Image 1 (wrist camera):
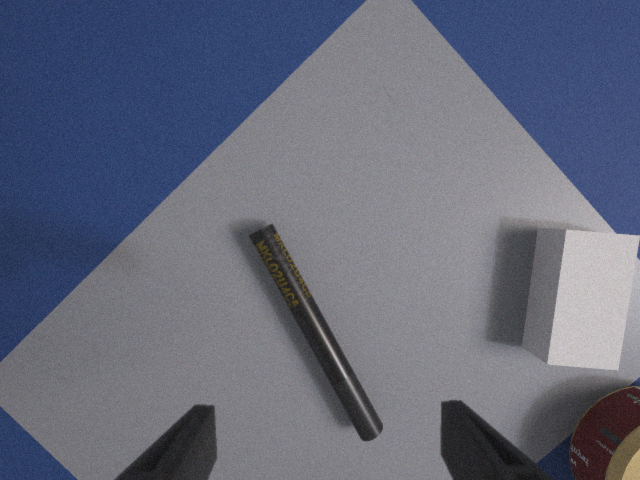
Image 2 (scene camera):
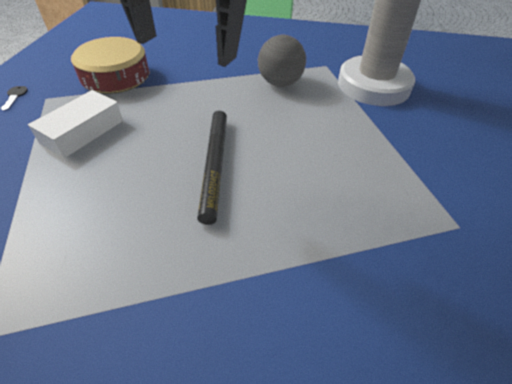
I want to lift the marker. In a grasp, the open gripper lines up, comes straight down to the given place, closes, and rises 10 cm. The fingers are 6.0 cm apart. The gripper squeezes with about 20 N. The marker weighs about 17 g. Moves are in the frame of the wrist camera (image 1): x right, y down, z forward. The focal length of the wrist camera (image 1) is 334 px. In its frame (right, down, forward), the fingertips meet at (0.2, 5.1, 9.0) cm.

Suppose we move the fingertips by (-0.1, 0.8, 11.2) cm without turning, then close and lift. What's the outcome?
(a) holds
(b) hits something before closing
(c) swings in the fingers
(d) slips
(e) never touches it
a

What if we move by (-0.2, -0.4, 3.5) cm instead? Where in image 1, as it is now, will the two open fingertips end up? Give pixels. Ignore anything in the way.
(239, 366) and (400, 363)

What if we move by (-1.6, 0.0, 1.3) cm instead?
(177, 406) and (372, 403)
